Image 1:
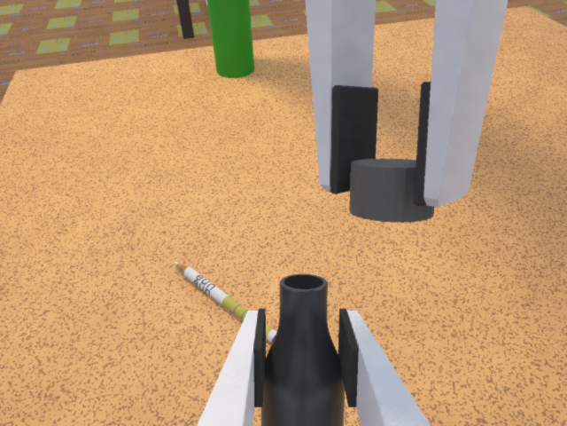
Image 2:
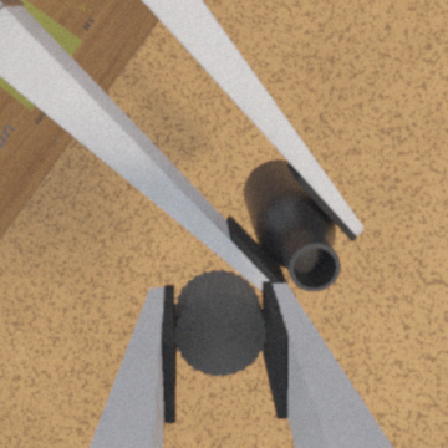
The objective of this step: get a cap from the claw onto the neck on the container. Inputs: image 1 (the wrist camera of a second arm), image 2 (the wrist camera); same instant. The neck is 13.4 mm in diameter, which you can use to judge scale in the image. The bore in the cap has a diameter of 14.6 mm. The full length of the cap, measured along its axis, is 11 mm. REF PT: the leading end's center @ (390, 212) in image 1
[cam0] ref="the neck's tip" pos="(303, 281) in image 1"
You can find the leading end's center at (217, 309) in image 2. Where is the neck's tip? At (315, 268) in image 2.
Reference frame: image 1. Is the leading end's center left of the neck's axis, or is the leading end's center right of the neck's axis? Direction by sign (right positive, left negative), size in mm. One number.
+21.0
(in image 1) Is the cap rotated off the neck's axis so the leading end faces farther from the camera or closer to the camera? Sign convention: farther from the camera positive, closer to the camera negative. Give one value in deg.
0
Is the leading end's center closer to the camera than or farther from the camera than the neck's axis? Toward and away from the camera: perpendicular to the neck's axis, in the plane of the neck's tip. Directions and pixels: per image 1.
Closer
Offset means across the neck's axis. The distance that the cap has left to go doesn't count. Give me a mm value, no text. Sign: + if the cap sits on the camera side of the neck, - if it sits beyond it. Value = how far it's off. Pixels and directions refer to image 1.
15.3
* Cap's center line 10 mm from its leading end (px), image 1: (393, 168)
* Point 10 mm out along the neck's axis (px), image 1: (303, 246)
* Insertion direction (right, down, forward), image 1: [0.00, 0.98, 0.22]
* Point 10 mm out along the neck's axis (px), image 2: (323, 284)
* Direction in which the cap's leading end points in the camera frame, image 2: [-0.03, -0.22, 0.98]
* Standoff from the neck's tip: 23.4 mm
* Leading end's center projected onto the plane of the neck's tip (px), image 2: (213, 267)
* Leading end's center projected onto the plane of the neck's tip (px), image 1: (385, 309)
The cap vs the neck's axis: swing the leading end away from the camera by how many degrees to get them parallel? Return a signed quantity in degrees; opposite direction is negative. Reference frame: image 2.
0
